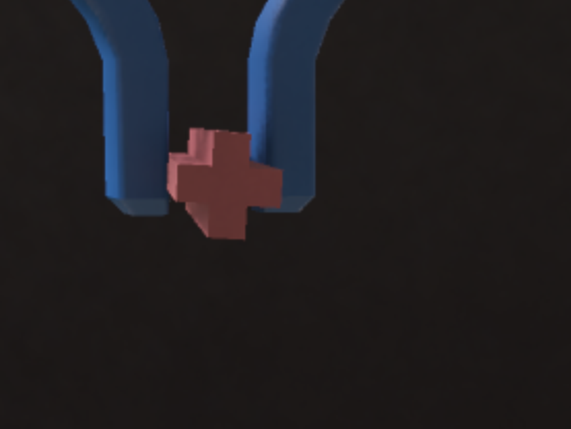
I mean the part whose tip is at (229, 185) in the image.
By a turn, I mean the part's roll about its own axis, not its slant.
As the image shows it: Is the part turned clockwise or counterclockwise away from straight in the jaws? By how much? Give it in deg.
Clockwise, 4°
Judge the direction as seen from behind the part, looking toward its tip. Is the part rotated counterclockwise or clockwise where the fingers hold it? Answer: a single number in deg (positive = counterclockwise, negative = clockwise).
4
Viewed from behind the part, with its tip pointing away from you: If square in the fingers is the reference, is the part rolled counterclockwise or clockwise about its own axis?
Counterclockwise
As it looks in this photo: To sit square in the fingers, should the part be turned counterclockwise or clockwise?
Counterclockwise
